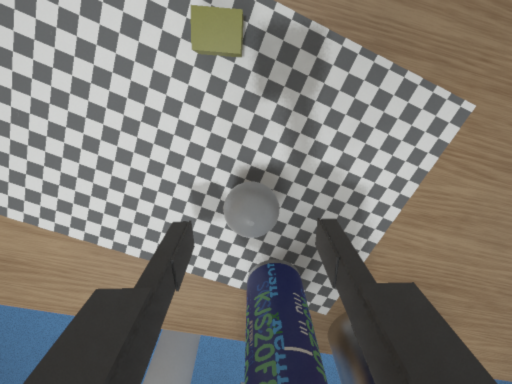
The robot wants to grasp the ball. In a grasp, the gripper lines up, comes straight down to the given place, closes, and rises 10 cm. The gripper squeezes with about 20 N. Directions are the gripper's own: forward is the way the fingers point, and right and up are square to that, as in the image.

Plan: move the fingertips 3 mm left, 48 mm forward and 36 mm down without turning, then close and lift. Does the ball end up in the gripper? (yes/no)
no

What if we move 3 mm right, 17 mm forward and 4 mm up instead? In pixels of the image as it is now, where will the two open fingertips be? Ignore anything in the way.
(203, 213) and (315, 211)

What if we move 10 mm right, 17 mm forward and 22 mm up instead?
(213, 185) and (329, 183)
